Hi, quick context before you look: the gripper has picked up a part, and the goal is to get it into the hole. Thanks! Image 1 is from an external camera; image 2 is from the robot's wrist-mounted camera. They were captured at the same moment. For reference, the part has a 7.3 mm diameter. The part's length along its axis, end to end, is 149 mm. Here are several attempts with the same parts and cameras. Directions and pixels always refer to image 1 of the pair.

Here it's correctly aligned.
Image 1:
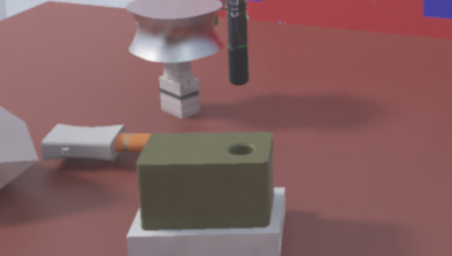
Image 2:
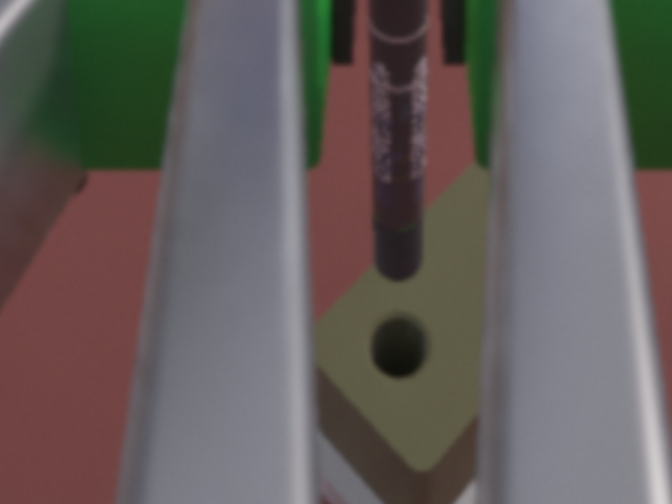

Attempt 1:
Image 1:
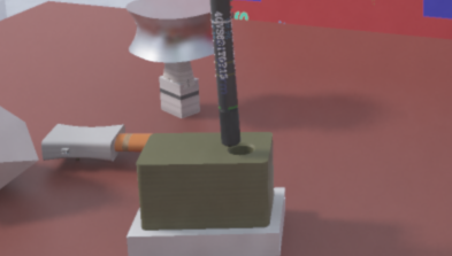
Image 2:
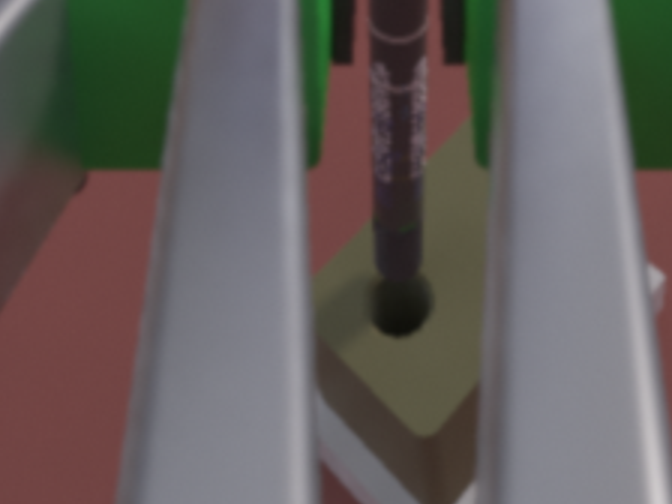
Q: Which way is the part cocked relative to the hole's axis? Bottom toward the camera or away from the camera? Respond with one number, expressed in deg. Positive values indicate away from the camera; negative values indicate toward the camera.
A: -5

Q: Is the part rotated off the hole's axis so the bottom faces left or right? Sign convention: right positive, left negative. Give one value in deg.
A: 2

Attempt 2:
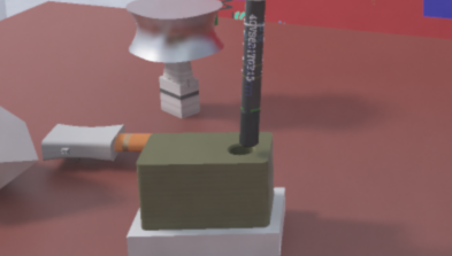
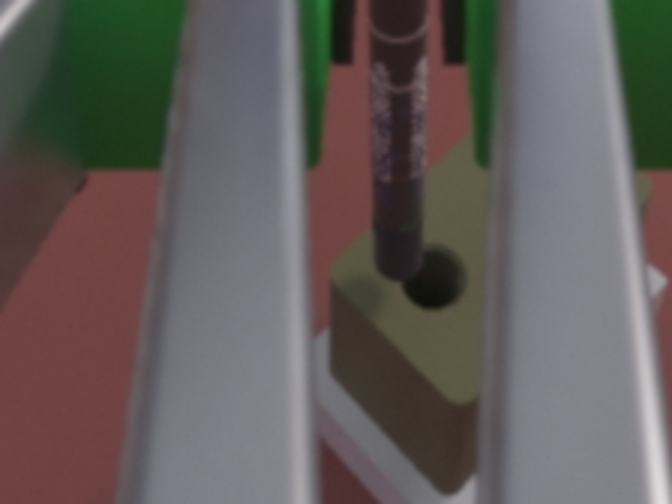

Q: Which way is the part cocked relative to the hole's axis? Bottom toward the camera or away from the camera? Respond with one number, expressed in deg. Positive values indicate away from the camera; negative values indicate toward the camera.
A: -1

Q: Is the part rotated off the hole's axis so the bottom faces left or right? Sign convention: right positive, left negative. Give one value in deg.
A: -4
